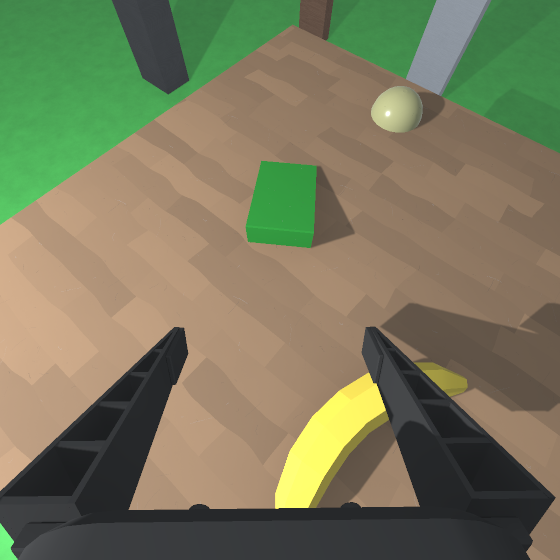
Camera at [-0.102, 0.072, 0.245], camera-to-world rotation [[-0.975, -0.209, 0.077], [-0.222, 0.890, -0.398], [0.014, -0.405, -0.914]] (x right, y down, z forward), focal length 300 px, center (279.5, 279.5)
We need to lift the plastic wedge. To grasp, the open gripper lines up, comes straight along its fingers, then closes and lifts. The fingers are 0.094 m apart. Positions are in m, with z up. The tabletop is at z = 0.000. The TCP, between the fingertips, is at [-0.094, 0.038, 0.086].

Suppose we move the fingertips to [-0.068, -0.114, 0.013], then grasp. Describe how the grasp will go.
It's held firmly, and lifts cleanly.

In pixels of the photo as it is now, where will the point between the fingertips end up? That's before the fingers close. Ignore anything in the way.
[284, 197]

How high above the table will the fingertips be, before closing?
0.013 m
